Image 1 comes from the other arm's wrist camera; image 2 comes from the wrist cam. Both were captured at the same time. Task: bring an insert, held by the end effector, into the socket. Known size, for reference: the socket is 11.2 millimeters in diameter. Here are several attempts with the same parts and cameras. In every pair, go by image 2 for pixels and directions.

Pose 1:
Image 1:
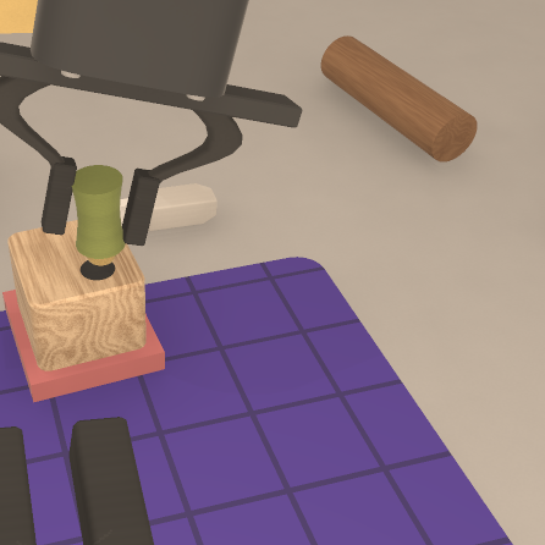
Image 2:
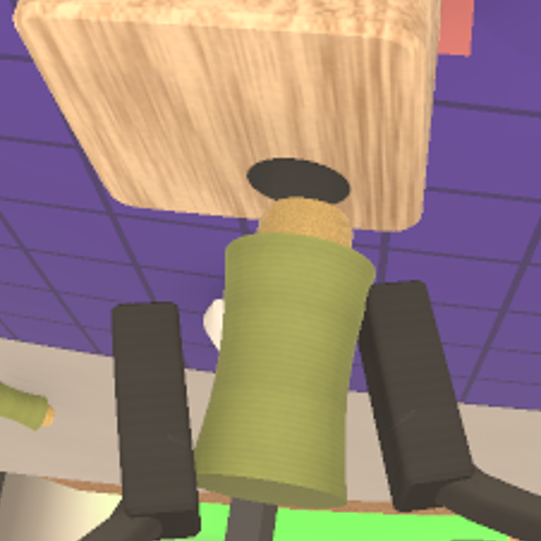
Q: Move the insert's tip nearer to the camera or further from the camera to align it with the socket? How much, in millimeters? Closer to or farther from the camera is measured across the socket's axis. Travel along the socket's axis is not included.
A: 0.8 mm further
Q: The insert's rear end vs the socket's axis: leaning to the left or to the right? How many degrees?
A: 0°
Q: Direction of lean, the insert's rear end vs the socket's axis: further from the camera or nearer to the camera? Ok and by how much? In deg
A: 0°
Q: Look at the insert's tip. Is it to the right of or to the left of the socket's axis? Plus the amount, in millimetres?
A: 1.5 mm right
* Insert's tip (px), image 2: [307, 216]
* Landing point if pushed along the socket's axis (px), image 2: [313, 182]

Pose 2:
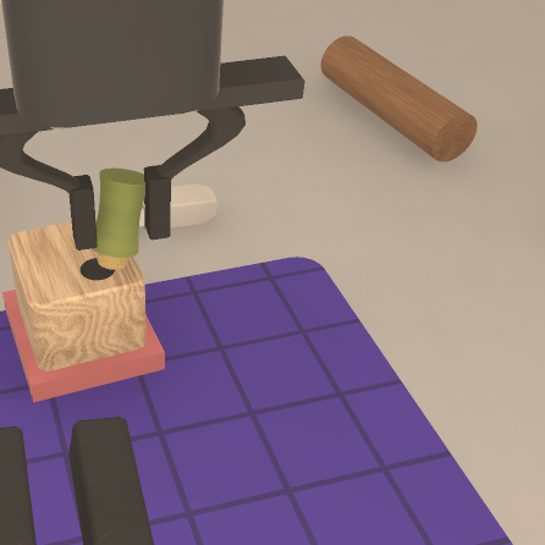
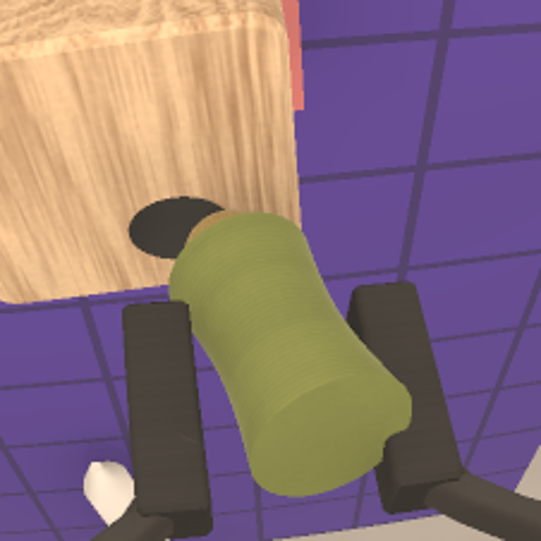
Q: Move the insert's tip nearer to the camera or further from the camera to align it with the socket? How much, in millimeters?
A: 0.9 mm nearer
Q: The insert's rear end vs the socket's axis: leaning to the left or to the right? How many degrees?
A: 14° right
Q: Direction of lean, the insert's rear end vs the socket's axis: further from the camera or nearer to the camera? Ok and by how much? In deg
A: 14° nearer
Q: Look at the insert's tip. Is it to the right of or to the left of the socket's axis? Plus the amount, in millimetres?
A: 4.4 mm right
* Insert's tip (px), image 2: [222, 241]
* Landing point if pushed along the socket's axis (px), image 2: [221, 229]

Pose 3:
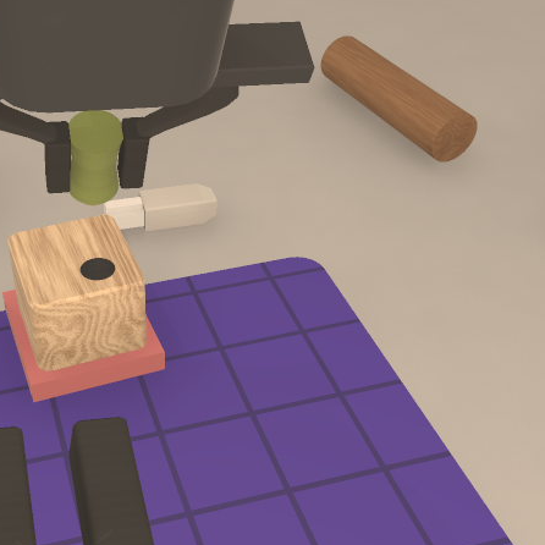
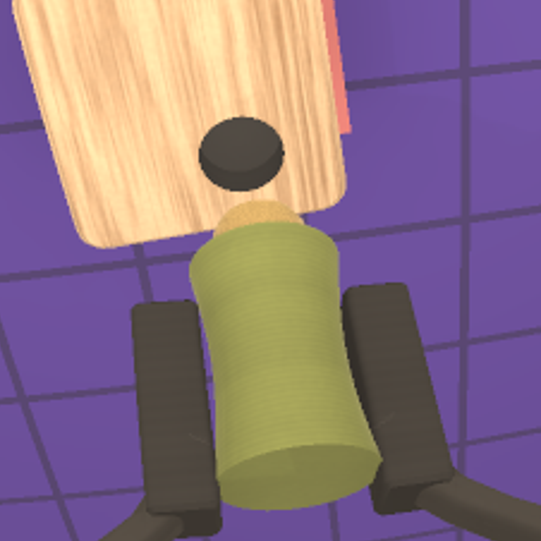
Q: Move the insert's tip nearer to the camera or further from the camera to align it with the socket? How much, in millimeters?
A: 5.3 mm further
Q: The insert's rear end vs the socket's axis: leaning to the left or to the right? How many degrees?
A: 1° right
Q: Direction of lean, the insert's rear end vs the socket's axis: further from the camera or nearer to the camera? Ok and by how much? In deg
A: 21° further
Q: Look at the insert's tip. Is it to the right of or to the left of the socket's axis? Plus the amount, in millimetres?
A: 0.8 mm right
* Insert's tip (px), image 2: [257, 224]
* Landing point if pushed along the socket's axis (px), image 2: [243, 118]

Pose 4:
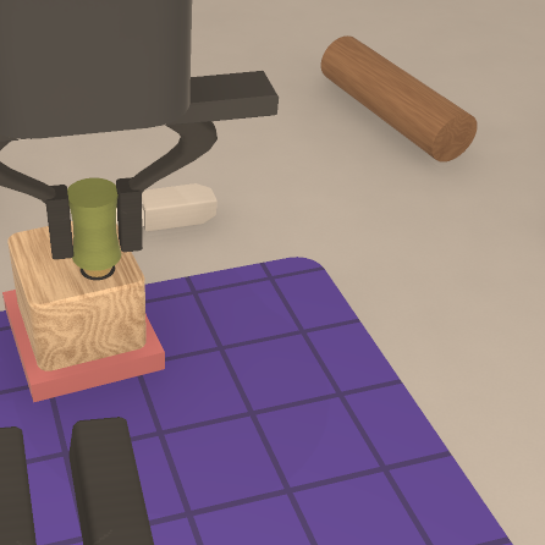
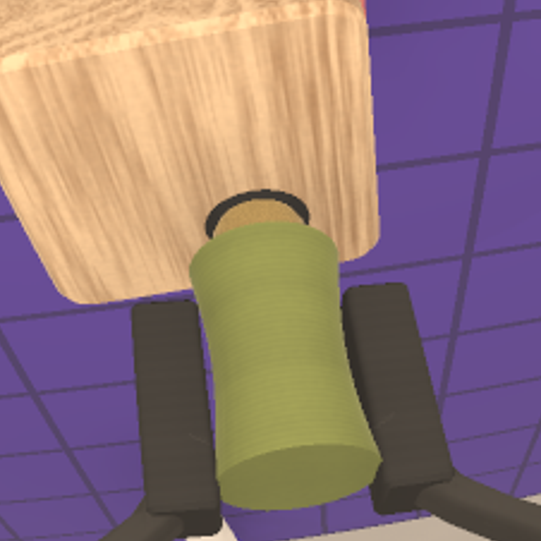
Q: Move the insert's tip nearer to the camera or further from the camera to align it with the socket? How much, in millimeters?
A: 0.0 mm
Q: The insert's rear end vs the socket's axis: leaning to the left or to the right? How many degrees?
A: 0°
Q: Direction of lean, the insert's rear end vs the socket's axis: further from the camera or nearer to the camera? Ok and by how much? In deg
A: 0°
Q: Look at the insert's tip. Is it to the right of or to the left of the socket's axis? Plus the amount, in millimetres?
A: 0.0 mm
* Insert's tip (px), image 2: [257, 224]
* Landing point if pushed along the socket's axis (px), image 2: [257, 222]

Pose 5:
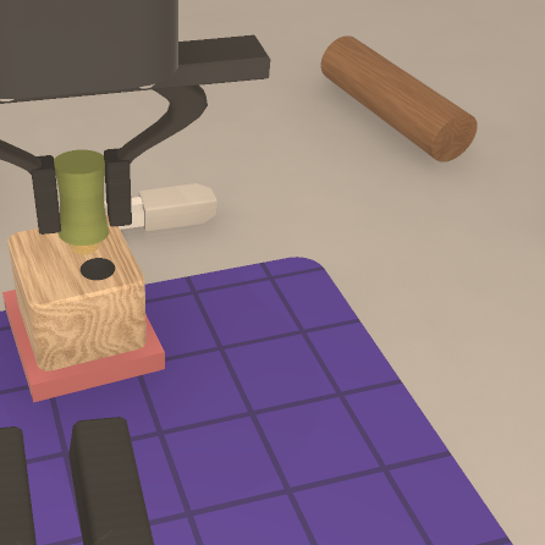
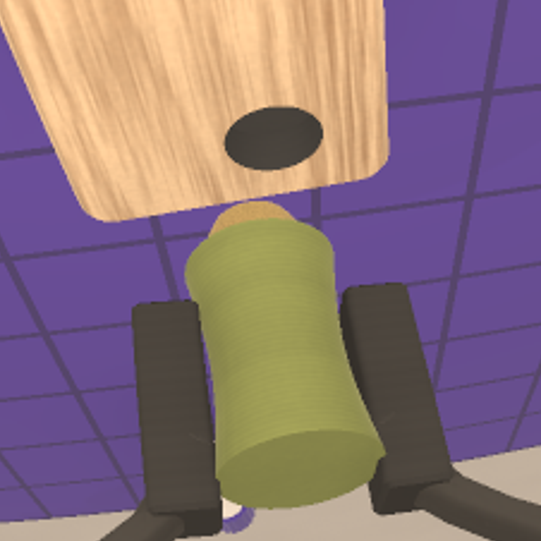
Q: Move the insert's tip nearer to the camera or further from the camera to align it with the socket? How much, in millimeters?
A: 1.2 mm nearer
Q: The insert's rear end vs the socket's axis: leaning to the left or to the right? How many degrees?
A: 2° right
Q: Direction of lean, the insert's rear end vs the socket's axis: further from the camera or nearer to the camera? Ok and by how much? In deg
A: 5° nearer
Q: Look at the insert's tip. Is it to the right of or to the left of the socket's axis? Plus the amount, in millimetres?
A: 3.8 mm left
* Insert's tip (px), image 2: [252, 227]
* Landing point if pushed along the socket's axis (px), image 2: [241, 151]

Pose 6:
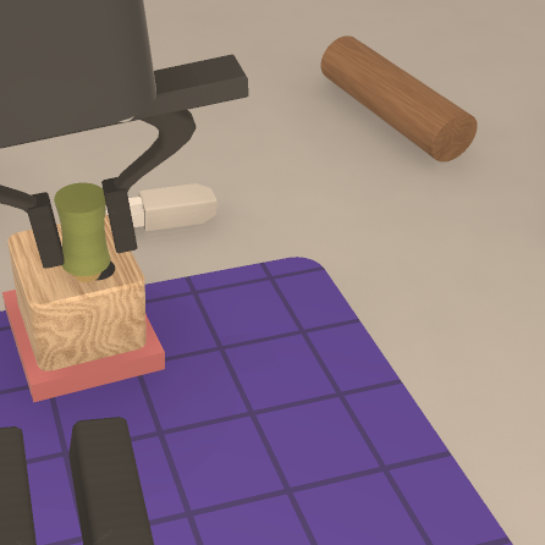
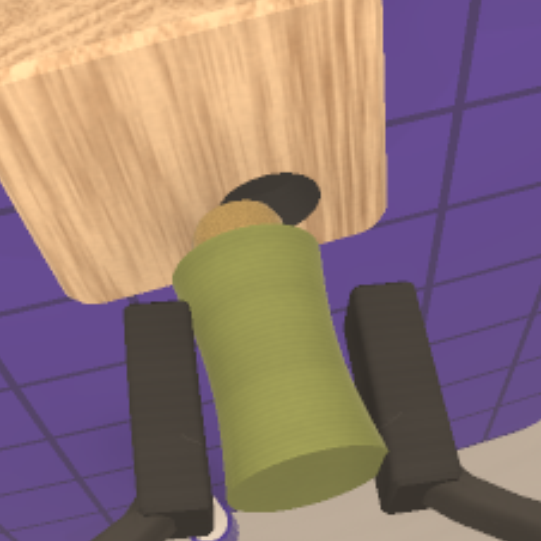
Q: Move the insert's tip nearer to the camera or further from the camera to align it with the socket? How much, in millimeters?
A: 1.2 mm nearer
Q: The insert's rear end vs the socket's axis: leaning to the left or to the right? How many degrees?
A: 0°
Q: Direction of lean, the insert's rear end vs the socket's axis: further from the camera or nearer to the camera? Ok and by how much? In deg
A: 0°
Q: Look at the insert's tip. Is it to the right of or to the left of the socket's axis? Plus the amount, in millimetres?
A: 4.0 mm left
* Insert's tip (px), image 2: [234, 224]
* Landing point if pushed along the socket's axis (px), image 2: [234, 223]
